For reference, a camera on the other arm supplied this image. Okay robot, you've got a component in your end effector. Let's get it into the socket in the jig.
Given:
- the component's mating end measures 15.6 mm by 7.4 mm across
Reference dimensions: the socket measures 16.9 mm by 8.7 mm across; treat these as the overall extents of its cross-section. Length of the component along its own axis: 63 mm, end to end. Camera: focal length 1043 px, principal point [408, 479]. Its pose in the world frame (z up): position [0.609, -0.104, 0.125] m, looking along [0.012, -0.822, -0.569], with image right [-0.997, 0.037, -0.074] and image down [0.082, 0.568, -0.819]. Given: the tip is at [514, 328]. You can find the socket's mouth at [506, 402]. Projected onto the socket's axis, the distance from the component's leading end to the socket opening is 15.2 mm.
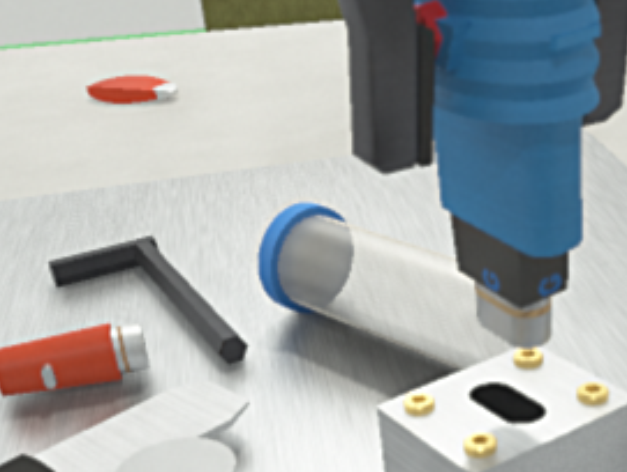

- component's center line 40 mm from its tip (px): [501, 85]
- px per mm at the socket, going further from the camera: 2.9
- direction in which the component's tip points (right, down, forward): [0.11, 0.78, 0.62]
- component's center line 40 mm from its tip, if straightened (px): [509, 79]
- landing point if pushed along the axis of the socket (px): [515, 407]
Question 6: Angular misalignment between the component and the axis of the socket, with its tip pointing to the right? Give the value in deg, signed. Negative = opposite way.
2
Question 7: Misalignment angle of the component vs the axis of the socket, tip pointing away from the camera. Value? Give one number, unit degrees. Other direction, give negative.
4
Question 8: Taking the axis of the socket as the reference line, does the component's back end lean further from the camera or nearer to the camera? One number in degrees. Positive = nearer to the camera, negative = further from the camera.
4
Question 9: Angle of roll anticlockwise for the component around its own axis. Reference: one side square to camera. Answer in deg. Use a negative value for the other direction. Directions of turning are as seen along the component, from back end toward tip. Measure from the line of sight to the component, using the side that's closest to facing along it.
35
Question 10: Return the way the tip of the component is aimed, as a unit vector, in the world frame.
[-0.04, -0.06, -1.00]
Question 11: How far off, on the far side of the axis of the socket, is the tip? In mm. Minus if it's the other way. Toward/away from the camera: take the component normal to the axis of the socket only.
-2
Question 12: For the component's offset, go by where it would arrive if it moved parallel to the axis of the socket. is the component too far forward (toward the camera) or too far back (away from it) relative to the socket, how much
too far forward, 2 mm
